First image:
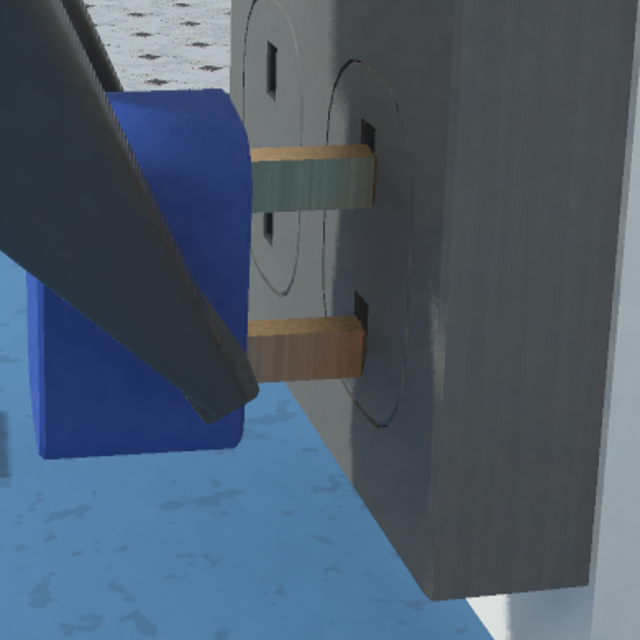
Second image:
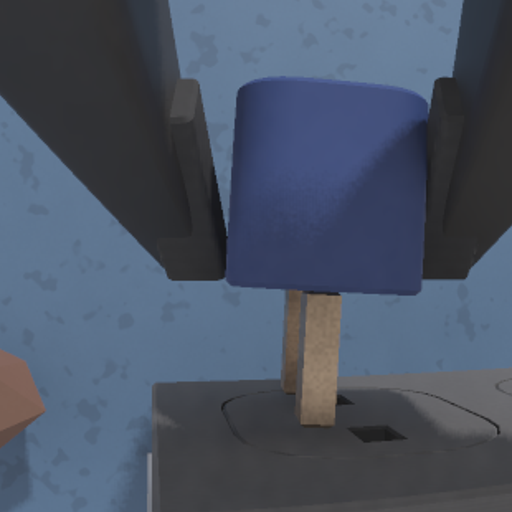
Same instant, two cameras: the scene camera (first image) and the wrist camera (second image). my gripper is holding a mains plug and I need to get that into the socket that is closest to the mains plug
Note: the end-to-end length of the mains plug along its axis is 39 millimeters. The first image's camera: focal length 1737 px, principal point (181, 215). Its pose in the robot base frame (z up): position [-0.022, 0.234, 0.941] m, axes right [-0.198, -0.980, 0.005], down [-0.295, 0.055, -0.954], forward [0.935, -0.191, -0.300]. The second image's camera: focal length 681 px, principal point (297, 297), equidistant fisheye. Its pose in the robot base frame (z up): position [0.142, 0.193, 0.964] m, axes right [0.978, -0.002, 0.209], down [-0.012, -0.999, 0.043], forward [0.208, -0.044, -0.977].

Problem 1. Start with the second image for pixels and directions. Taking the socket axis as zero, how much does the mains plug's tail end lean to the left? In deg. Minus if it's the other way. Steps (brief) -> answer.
Leading end at (303, 405)
30 mm back along its center line: (314, 186)
If it were straight, that would be at (302, 185)
The difference has a component of 11.9 px to the right
At about 7.38 px/mm, that's 11.9 / 7.38 = 1.6 mm
Its tail end leans asin(1.6 / 30) = 3° that way, so its leading end points to the left
Answer: -3
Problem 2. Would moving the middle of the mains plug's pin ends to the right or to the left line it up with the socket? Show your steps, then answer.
Leading end at (303, 405), socket at (350, 415)
Gap along the axis ≈ 1.6 mm
Pushed straight in, it lands at (303, 417)
Its miss has a component of 47.7 px to the left
Scale that way ≈ 7.23 px/mm
Offset = 47.7 / 7.23 = 6.6 mm
Answer: Right
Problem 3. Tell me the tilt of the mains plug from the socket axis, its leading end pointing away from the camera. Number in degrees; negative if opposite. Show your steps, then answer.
If it were straight, the mains plug would be seen about 78° from end-on
It's seen about 79° from end-on
Its tail end leans 79 - 78 = 1° further from the camera, so its leading end points nearer to the camera
Answer: -1
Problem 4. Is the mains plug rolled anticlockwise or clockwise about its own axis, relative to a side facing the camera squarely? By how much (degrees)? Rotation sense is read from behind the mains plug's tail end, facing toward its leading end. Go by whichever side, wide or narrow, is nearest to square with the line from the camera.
Anticlockwise, 7 degrees
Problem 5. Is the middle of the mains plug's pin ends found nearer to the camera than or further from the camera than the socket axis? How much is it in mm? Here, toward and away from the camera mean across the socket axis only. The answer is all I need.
Nearer, 1.5 mm
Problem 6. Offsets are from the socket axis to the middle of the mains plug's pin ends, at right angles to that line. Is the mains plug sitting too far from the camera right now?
No
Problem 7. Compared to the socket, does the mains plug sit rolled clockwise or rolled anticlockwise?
Clockwise
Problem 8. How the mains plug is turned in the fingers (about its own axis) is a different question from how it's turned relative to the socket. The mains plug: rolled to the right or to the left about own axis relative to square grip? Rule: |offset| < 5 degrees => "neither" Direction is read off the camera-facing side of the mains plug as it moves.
Right
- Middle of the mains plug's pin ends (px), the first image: (367, 262)
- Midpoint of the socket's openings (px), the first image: (363, 242)
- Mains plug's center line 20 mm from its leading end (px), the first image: (198, 270)
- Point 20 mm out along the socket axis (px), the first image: (202, 252)
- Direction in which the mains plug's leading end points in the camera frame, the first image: [0.99, -0.04, 0.14]
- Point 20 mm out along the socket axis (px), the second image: (351, 271)
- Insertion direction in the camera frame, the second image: [0.00, 1.00, 0.04]
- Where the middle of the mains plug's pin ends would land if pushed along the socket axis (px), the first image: (380, 262)
